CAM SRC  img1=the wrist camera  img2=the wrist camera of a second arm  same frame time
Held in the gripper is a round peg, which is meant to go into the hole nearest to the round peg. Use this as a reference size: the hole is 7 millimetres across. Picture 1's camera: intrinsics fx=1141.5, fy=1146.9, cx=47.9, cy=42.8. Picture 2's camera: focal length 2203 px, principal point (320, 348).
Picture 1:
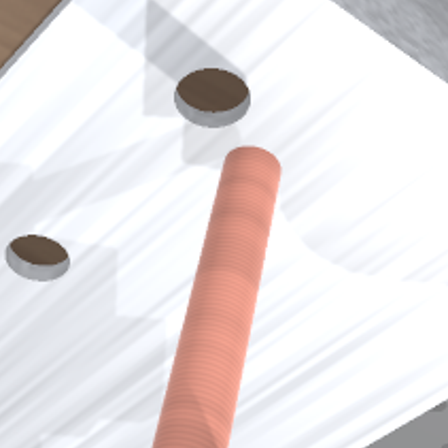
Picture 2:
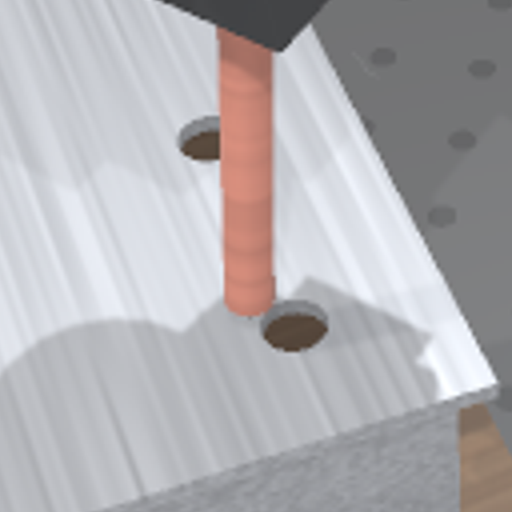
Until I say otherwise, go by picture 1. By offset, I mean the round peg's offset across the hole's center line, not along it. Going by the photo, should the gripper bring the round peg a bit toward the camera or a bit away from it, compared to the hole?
A bit toward the camera, 2 mm.

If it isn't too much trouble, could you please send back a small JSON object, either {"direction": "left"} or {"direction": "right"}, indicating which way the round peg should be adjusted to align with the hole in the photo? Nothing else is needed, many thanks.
{"direction": "left"}

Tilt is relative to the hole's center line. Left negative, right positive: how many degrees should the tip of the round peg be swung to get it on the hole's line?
-8.5°

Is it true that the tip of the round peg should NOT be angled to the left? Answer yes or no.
no
